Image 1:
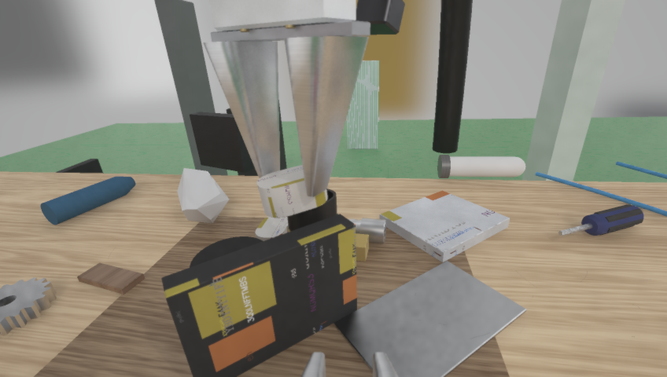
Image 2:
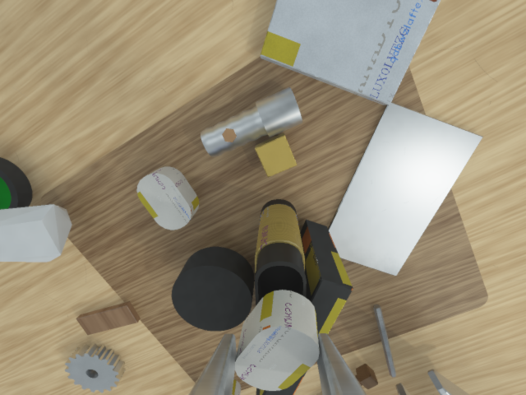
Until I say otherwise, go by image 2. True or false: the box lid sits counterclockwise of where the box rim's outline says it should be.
False.
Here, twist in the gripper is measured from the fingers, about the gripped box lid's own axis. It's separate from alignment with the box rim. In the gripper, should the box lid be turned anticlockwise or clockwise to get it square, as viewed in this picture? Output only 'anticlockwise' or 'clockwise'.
anticlockwise
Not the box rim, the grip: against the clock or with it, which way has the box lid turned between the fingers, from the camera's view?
with
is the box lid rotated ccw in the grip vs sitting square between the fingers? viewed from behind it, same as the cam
no
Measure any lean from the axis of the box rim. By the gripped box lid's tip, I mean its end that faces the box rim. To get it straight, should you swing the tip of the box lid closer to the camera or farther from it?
farther
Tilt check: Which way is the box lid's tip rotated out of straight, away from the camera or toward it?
The tip is rotated 3.6° toward the camera.
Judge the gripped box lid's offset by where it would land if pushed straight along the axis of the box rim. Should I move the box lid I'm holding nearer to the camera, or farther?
I should move it nearer.
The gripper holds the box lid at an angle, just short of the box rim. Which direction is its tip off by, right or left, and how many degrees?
Right, 3.9 degrees
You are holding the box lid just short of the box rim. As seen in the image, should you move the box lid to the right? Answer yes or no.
Yes
